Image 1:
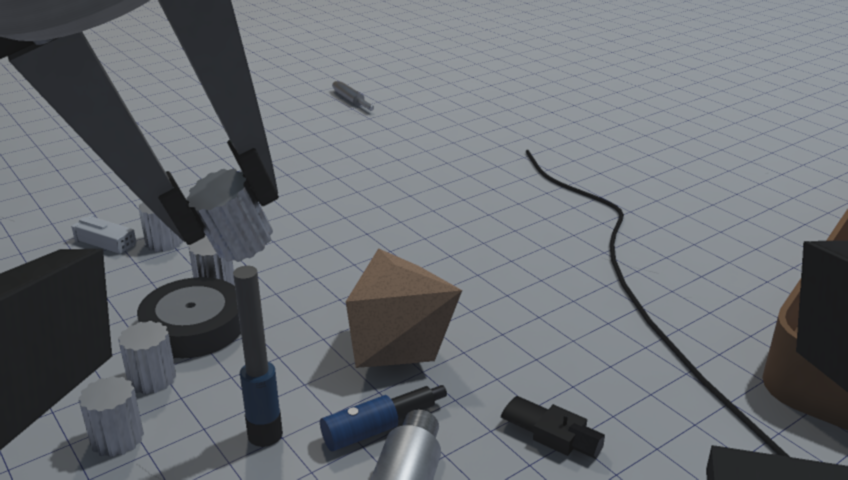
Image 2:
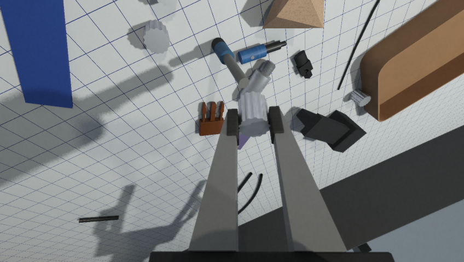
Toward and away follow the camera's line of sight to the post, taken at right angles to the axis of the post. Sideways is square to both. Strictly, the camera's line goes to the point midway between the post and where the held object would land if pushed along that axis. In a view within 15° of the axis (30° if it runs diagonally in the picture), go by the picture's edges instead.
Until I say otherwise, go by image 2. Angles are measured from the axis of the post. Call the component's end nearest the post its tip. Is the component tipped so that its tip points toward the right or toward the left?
Its tip points toward the right.
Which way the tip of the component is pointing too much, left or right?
It points too much to the right.
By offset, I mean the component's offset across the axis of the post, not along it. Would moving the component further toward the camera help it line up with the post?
Yes
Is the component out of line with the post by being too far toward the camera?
No
